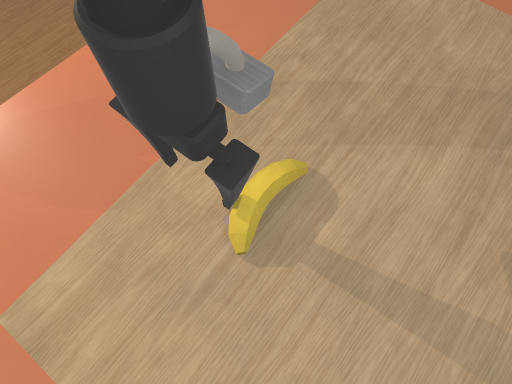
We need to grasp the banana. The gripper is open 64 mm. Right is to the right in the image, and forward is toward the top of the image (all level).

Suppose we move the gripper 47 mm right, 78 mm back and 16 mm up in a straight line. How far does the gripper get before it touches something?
All the way
